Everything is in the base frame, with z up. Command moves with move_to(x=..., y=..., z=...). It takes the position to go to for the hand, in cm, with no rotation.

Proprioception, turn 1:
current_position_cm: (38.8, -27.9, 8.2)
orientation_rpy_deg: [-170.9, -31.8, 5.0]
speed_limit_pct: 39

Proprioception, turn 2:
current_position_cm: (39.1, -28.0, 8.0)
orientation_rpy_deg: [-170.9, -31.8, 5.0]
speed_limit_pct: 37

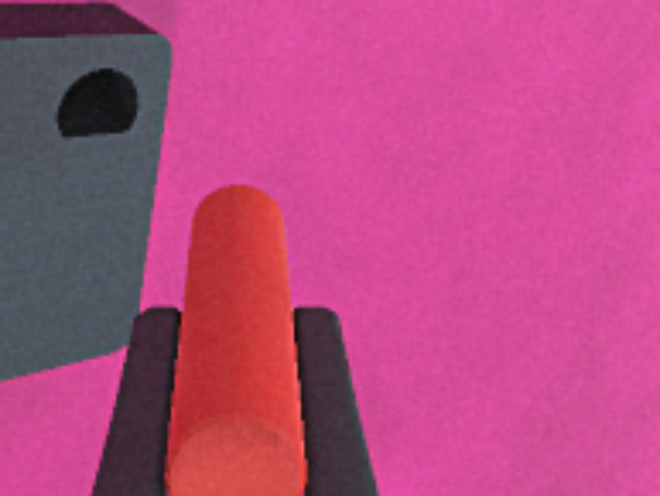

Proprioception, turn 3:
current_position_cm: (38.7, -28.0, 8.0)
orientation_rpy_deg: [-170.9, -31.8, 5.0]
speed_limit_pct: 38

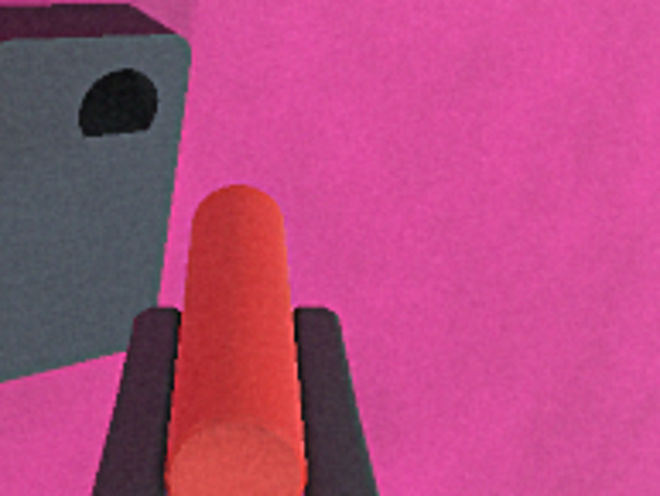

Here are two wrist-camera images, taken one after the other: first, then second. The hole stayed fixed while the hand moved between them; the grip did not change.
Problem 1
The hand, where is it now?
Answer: (38.7, -28.0, 8.0)
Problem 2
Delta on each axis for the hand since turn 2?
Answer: (-0.4, 0.0, 0.0)
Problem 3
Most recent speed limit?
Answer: 38%
